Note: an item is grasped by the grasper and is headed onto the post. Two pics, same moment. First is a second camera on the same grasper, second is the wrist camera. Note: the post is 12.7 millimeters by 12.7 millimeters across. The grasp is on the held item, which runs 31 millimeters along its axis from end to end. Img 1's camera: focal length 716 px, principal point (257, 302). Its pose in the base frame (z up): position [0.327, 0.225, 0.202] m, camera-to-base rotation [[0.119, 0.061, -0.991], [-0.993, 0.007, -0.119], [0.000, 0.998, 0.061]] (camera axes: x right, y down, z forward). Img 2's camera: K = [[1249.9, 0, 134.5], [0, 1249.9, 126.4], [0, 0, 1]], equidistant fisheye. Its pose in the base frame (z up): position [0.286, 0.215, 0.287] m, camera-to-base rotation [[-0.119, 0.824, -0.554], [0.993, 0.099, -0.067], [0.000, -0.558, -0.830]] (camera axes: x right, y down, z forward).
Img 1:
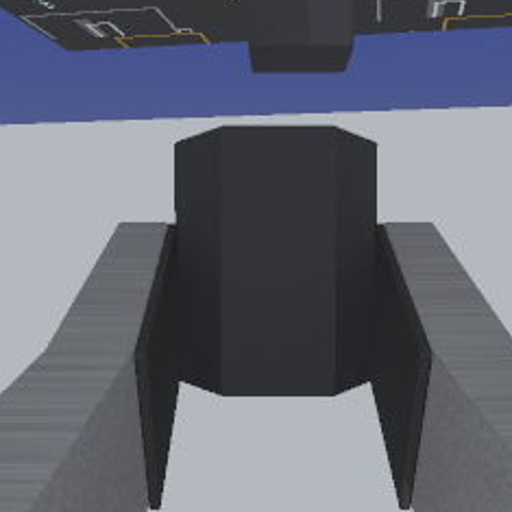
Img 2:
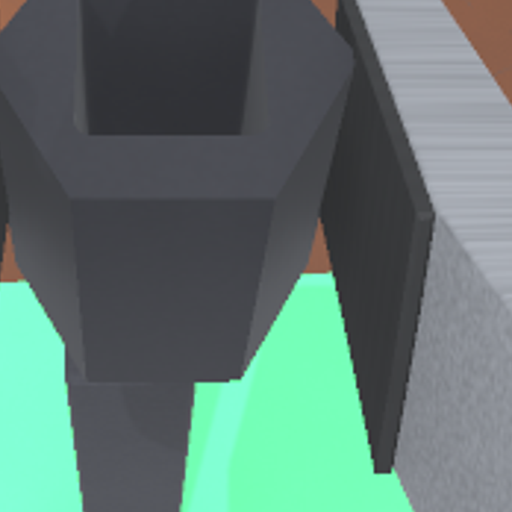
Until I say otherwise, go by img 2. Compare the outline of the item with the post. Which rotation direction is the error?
Clockwise
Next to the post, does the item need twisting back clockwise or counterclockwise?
counterclockwise
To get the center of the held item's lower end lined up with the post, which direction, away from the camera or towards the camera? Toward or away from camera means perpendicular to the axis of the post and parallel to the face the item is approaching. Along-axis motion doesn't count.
towards
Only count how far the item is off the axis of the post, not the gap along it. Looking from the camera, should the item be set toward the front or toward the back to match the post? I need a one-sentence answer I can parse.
It should be set toward the front.
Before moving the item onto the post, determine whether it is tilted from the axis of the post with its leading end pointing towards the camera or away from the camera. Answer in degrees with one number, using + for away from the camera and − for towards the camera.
0.0
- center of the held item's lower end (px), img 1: (275, 141)
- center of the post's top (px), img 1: (299, 60)
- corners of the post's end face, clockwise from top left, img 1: (248, 45), (354, 44), (344, 72), (252, 73)
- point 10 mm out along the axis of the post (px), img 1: (299, 138)
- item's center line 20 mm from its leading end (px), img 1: (275, 294)
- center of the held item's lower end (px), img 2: (162, 266)
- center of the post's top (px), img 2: (129, 323)
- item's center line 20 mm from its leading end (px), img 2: (167, 145)
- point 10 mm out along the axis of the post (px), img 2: (129, 277)
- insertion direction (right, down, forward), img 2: [0.00, 0.56, 0.83]
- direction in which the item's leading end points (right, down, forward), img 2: [0.00, 0.56, 0.83]
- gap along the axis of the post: 10.2 mm
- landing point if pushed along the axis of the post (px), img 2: (160, 314)
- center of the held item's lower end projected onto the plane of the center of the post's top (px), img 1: (276, 62)
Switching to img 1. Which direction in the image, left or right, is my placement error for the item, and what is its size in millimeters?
Left, 3.0 mm
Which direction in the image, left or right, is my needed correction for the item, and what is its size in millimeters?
Right, 3.0 mm
